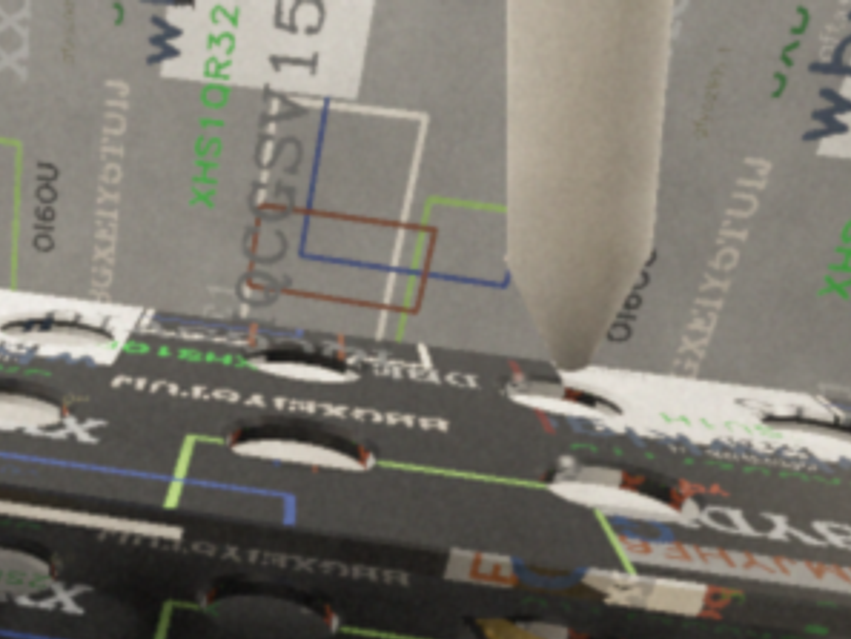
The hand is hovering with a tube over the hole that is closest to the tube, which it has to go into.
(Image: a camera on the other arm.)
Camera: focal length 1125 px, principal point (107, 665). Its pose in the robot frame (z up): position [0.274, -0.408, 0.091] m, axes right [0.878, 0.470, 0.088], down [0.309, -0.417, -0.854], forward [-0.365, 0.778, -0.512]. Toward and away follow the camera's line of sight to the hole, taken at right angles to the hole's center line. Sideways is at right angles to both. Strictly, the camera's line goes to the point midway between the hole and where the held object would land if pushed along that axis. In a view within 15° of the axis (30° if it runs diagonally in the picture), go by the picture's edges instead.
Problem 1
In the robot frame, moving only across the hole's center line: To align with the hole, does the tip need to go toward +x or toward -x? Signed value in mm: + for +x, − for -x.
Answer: 8.8
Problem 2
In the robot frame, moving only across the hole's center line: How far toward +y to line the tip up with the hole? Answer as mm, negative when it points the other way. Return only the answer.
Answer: -4.2
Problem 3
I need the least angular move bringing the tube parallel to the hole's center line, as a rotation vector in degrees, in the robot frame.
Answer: [-16, 11, 0]
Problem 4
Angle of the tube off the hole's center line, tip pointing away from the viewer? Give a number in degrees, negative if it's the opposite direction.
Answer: 16
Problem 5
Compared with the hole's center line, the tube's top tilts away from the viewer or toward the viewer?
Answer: Toward
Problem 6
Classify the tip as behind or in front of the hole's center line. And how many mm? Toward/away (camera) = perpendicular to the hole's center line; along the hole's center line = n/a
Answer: Behind, 4.6 mm
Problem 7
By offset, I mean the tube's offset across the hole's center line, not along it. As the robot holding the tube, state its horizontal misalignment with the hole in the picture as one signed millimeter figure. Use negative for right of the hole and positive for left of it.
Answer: +8.6 mm
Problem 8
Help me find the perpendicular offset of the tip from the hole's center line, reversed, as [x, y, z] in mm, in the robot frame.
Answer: [8.8, -4.2, 0.0]
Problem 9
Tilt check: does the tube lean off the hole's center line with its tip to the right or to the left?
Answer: Right
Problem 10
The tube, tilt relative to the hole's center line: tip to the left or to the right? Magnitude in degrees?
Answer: Right, 12 degrees
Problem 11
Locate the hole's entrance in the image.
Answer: (620, 487)
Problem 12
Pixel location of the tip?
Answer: (572, 364)
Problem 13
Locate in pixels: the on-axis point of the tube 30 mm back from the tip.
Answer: (585, 70)
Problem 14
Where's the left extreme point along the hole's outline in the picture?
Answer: (543, 469)
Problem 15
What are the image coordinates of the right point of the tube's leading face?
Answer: (589, 365)
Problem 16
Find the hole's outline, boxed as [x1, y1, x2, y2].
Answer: [542, 459, 701, 518]
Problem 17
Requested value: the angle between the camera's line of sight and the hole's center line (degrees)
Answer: 72 degrees
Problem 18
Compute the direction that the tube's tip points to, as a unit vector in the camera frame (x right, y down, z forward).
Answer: [0.22, 0.75, 0.62]
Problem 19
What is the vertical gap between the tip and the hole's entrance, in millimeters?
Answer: 10.7 mm
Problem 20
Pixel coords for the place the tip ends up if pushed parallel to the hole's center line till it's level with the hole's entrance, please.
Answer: (544, 457)
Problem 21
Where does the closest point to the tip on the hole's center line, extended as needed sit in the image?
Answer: (653, 391)
